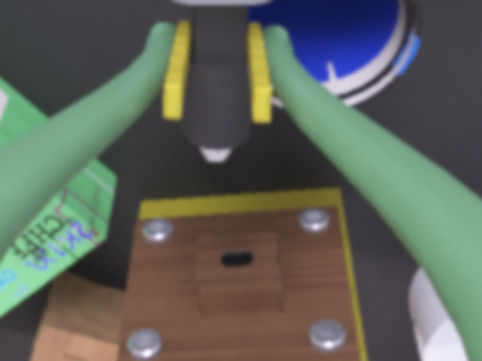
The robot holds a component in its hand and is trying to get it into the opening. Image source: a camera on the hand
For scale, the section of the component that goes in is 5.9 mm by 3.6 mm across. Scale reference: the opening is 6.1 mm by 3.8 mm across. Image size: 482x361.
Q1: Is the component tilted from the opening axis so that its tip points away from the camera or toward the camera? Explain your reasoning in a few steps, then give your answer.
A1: Tip at [215, 158]
30 mm back along its center line: [219, 8]
If it were straight, that would be at [192, 7]
The difference has a component of 3.6 px toward the camera
At about 2.83 px/mm, that's 3.6 / 2.83 = 1.3 mm
Its tail end leans asin(1.3 / 30) = 2° that way, so its tip points away from the camera
=> Away

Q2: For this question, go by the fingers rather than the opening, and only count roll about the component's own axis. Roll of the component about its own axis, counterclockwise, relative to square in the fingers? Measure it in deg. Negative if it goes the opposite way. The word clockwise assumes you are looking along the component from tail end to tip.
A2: 4

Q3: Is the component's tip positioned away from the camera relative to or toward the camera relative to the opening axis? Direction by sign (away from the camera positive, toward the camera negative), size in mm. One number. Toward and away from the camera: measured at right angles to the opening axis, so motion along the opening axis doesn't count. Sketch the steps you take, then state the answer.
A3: Tip at [215, 158], opening at [237, 258]
Gap along the axis ≈ 30.0 mm
Pushed straight in, it lands at [235, 286]
Its miss has a component of 27.5 px toward the camera
Scale that way ≈ 3.7 px/mm
Offset = 27.5 / 3.7 = 7.4 mm
=> -7.4

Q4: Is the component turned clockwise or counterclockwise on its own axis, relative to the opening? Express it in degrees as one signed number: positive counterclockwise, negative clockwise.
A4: 4

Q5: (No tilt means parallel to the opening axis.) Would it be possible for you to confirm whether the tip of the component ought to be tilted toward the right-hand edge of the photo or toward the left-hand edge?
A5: It ought to be tilted toward the right-hand edge.

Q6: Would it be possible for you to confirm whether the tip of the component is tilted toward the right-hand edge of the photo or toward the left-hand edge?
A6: It is tilted toward the left-hand edge.

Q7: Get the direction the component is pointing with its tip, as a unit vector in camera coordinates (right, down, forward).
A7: [0.01, 0.88, 0.47]

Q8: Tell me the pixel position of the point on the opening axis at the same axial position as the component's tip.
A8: [218, 133]

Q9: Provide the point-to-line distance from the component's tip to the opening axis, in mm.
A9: 7.5 mm
